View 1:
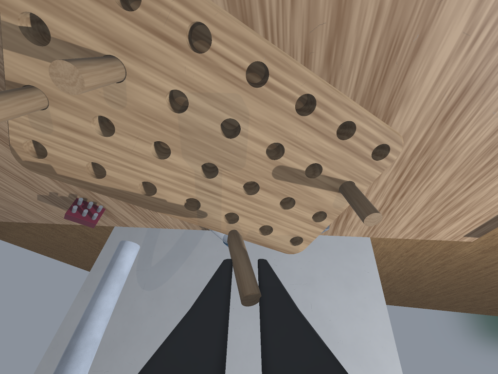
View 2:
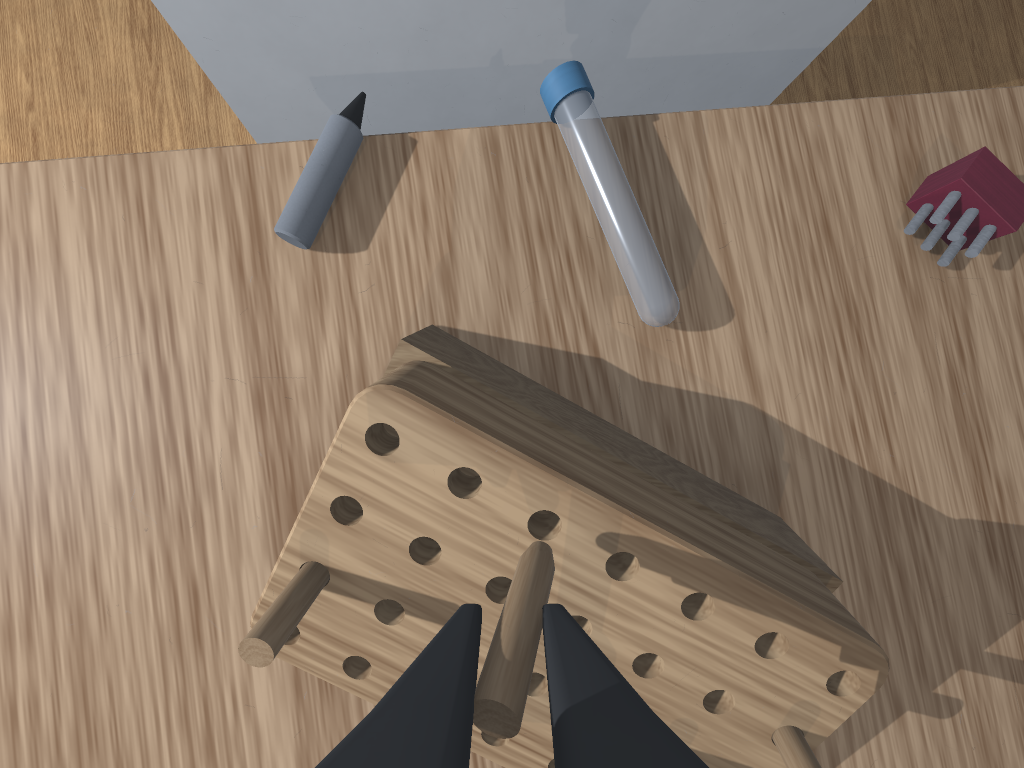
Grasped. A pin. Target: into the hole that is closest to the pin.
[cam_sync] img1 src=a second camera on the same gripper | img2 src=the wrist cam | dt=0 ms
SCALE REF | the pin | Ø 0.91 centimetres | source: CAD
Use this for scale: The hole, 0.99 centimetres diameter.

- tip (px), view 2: [540, 550]
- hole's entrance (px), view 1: [231, 218]
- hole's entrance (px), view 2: [544, 525]
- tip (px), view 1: [233, 233]
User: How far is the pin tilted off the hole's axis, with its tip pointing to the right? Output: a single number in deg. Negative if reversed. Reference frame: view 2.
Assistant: +11
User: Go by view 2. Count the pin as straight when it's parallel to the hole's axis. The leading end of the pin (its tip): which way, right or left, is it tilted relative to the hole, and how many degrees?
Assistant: Right, 11°
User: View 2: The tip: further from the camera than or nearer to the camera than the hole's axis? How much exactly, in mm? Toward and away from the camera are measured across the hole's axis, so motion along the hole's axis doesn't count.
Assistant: nearer, 0.7 mm
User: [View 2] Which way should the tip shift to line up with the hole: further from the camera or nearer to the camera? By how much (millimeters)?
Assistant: further, 0.7 mm
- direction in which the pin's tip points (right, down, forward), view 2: [0.25, -0.32, 0.91]
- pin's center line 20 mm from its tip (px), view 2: [523, 614]
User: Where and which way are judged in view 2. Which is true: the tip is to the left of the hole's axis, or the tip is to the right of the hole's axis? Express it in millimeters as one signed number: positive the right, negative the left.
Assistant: -1.1
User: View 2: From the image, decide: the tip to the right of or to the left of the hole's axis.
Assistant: left
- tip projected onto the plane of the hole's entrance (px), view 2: [540, 523]
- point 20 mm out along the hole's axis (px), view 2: [545, 573]
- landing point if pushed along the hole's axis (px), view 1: [233, 219]
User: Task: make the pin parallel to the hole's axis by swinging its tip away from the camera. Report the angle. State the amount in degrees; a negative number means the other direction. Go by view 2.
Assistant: +4
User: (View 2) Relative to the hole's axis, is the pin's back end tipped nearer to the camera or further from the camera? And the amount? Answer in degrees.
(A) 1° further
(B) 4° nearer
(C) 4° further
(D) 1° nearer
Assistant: C
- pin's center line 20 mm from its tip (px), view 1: [240, 260]
